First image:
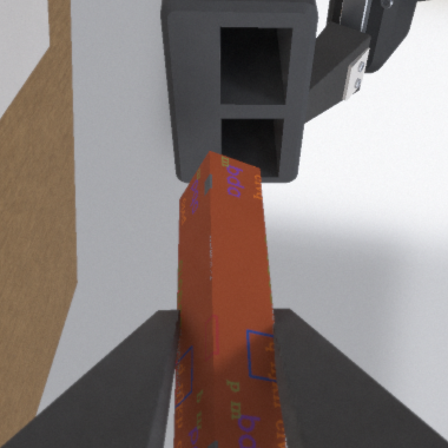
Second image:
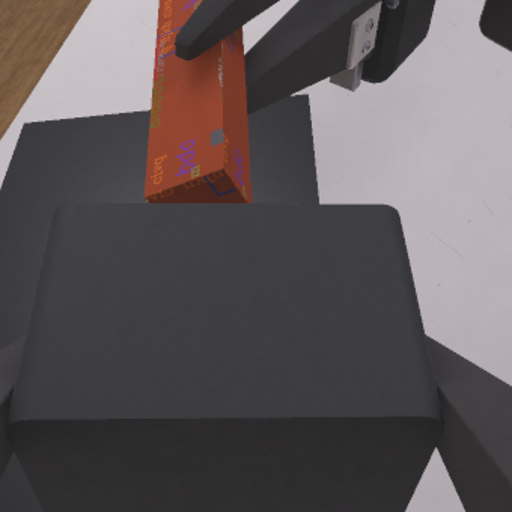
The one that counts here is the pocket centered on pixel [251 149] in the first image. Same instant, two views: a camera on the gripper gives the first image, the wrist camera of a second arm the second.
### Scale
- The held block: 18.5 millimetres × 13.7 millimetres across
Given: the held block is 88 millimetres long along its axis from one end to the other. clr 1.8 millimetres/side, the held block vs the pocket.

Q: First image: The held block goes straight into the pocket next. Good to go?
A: Not yet. Twist the held block 26° anticlockwise, as seen from its back end. Shift the held block 9.1 mm to the right and 8.3 mm away from the viewer. Then guide it straight in.

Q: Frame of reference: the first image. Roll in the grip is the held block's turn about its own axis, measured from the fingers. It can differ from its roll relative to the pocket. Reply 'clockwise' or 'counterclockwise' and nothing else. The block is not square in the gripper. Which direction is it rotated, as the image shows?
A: clockwise

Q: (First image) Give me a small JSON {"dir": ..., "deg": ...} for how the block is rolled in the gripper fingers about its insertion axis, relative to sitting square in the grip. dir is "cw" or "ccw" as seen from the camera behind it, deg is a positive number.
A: {"dir": "cw", "deg": 26}
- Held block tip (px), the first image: (218, 183)
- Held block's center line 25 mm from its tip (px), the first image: (221, 262)
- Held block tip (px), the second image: (199, 204)
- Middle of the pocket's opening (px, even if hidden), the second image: (150, 254)
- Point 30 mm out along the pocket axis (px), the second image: (160, 145)
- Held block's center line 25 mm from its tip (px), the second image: (199, 126)
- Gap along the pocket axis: 22.1 mm
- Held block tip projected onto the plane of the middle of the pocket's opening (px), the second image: (196, 286)
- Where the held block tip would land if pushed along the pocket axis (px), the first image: (218, 127)
